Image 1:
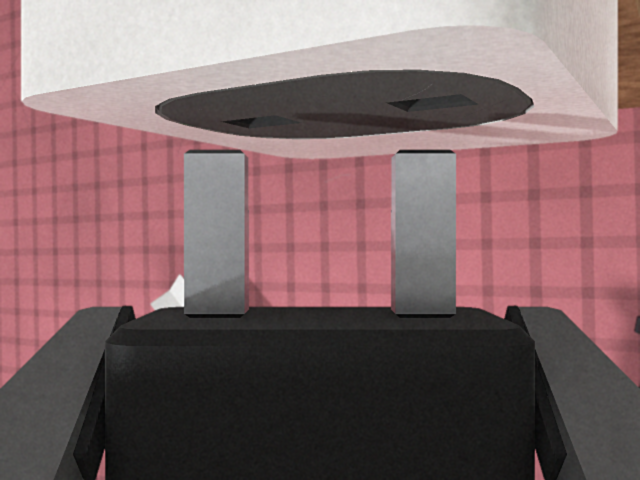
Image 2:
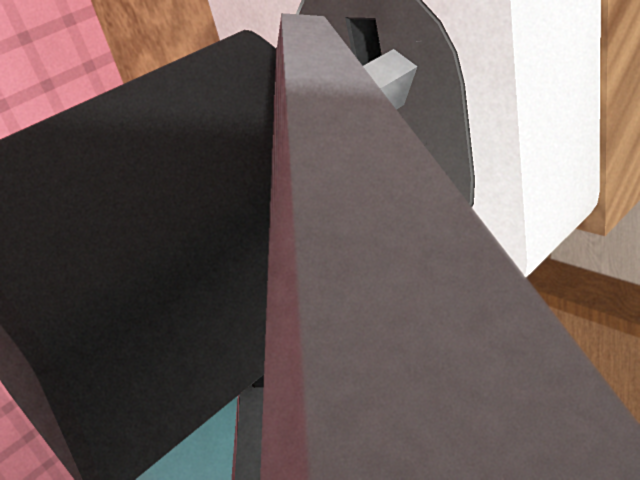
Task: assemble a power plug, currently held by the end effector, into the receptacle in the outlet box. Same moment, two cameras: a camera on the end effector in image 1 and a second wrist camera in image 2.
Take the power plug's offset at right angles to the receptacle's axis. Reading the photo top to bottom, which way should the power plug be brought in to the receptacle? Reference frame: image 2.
Toward the top
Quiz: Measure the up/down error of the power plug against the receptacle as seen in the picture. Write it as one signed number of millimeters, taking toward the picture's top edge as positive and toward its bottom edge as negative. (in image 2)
-2.6 mm
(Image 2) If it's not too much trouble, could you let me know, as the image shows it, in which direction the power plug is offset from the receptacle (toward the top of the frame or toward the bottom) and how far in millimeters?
Toward the bottom of the frame, 2.6 mm
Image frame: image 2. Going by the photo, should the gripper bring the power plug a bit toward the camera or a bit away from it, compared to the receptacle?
A bit away from the camera, 4.1 mm.
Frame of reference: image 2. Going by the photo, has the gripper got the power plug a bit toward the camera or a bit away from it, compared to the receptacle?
A bit toward the camera, 4.1 mm.
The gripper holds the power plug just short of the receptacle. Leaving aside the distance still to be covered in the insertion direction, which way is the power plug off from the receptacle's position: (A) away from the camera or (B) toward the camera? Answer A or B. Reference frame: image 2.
B
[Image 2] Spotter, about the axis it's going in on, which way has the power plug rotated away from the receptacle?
Clockwise
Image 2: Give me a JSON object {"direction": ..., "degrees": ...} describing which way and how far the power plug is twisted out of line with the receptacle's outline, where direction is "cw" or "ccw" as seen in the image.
{"direction": "cw", "degrees": 30}
